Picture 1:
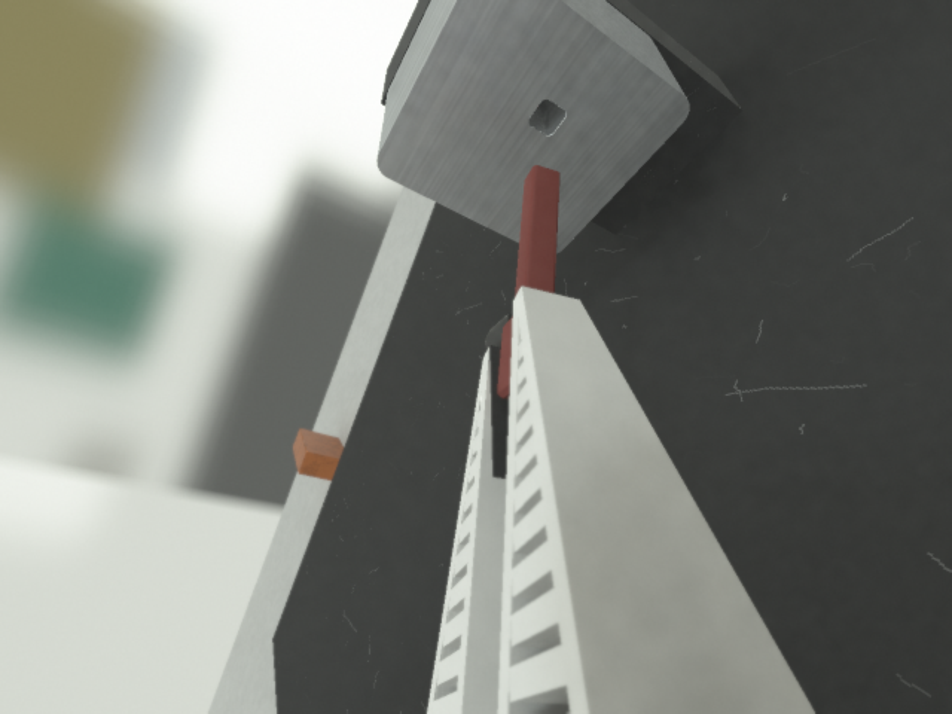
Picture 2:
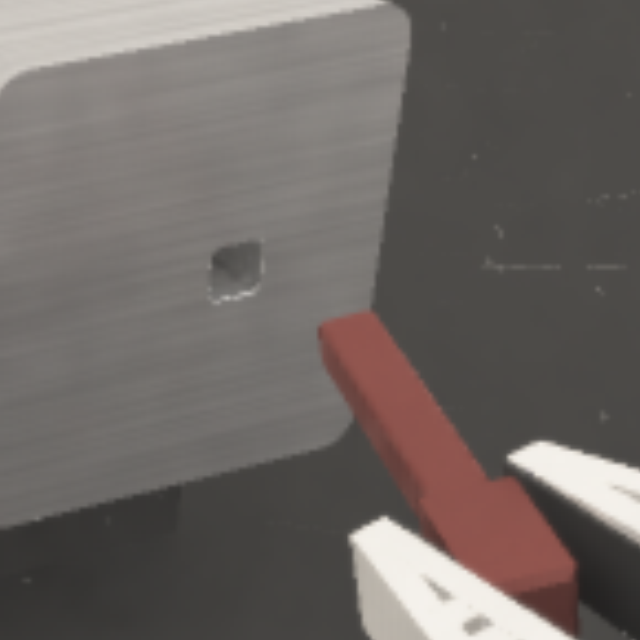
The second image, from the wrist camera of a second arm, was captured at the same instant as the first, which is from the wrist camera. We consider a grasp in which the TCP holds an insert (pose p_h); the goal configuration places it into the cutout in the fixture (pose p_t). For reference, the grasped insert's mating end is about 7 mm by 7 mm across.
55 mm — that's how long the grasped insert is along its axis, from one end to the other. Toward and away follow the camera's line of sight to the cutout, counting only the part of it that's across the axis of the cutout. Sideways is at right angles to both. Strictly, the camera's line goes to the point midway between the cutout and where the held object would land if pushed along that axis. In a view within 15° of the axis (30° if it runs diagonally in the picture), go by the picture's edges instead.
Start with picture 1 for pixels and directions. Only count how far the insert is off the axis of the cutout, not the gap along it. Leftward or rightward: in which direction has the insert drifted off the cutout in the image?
Leftward
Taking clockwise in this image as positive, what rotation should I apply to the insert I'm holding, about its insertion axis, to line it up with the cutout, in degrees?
+14°
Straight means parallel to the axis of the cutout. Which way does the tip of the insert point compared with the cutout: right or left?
Right
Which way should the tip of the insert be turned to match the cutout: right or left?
Left
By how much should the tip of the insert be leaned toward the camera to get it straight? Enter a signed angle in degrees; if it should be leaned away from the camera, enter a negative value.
-14°
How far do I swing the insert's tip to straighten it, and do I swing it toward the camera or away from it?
14°, away from the camera
